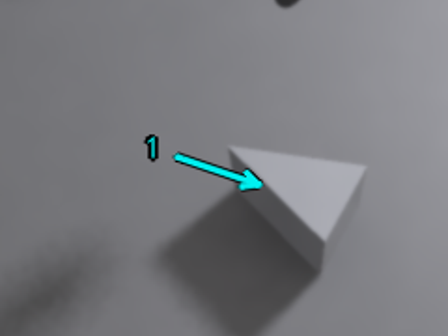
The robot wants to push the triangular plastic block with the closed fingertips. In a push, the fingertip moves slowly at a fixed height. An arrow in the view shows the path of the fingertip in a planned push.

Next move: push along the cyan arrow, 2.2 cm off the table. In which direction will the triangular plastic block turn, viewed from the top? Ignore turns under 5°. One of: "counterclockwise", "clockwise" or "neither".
clockwise
